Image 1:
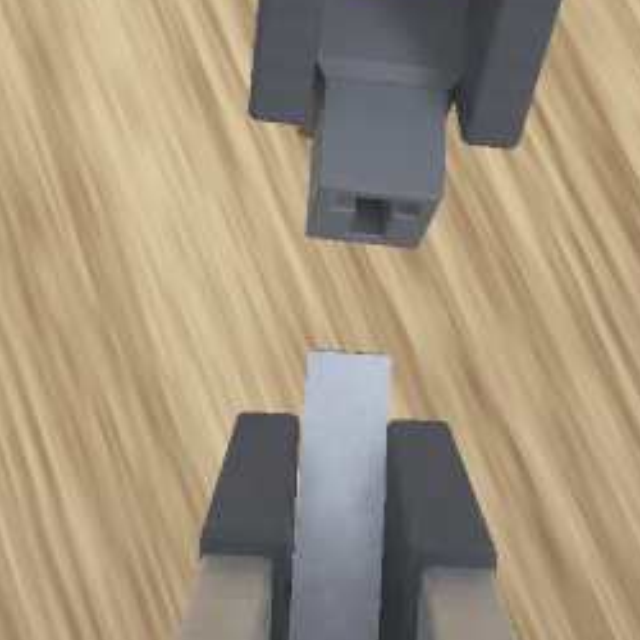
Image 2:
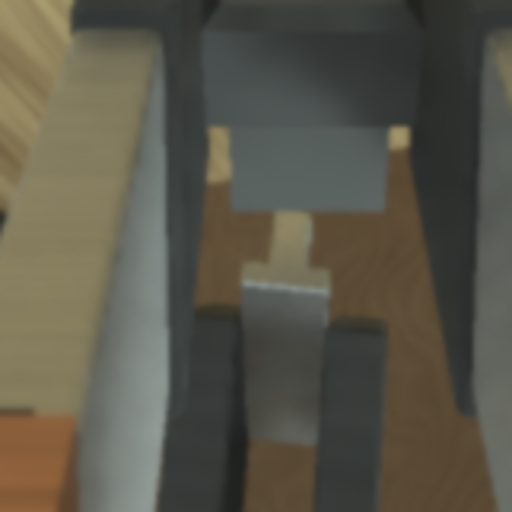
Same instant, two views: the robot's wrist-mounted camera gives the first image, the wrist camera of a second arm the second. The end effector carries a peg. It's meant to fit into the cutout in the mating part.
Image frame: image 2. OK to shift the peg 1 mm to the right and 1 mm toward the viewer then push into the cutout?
No. Tilt the peg's back end 3° toward the viewer, pivoting on its leading end. Turn it 6° clockwise, as seen from its back end. Then make that move, and push it straight in.
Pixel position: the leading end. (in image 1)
[348, 362]
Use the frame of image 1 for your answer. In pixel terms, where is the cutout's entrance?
[371, 219]
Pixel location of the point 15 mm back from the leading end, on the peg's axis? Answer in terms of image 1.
[338, 527]
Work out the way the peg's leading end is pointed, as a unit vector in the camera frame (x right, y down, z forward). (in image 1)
[0.07, -0.94, 0.32]
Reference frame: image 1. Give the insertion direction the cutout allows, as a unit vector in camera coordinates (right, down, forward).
[0.07, -0.93, 0.37]
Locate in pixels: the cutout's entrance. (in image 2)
[306, 151]
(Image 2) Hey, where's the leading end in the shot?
[288, 248]
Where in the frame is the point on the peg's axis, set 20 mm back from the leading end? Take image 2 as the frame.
[288, 357]
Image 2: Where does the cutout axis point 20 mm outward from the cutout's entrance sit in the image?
[303, 290]
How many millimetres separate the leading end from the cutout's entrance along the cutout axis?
14 mm
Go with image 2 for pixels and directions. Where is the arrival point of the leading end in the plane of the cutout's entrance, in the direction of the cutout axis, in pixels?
[289, 144]
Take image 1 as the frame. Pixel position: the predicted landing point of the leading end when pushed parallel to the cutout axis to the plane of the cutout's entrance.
[356, 221]
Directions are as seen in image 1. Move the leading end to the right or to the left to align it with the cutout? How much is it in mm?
1 mm right
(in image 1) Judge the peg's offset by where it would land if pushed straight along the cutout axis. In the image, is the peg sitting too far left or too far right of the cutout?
Left
